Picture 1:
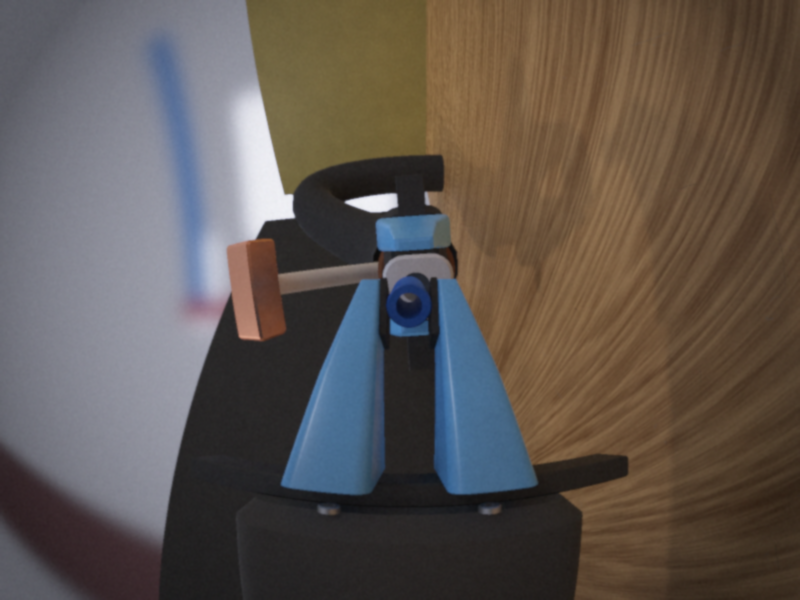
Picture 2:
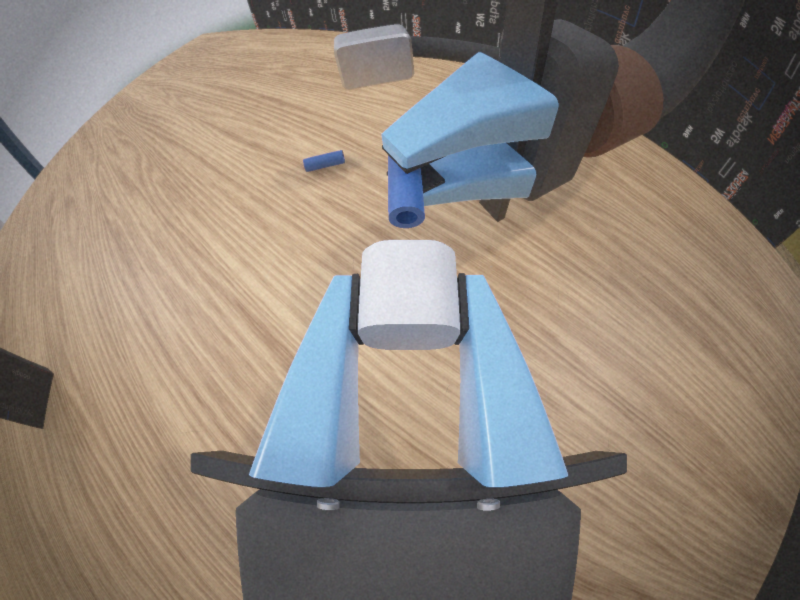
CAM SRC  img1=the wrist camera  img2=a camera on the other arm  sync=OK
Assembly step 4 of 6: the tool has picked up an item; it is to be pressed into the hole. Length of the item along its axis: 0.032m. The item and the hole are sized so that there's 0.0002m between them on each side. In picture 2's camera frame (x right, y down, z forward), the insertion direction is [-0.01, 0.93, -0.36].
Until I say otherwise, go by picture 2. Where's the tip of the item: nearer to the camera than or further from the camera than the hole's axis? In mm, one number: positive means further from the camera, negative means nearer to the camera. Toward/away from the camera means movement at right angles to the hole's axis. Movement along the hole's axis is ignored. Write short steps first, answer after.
Tip at (406, 217), hole at (406, 260)
Gap along the axis ≈ 13.7 mm
Pushed straight in, it lands at (406, 256)
Its miss has a component of 4.1 px nearer to the camera
Scale that way ≈ 1.65 px/mm
Offset = 4.1 / 1.65 = 2.5 mm
So: -2.5
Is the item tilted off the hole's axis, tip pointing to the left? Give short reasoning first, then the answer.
Tip at (406, 217)
10 mm back along its center line: (405, 193)
If it were straight, that would be at (406, 193)
The difference has a component of 1.0 px to the left
At about 3.09 px/mm, that's 1.0 / 3.09 = 0.3 mm
Its rear end leans asin(0.3 / 10) = 2° that way, so its tip points to the right
So: No
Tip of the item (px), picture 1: (408, 292)
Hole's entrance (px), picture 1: (416, 287)
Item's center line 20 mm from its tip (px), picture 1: (409, 300)
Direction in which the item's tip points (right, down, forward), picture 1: [0.03, -0.13, 0.99]
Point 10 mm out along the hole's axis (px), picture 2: (406, 232)
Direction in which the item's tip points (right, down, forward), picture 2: [0.03, 0.92, -0.39]
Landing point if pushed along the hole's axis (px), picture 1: (409, 287)
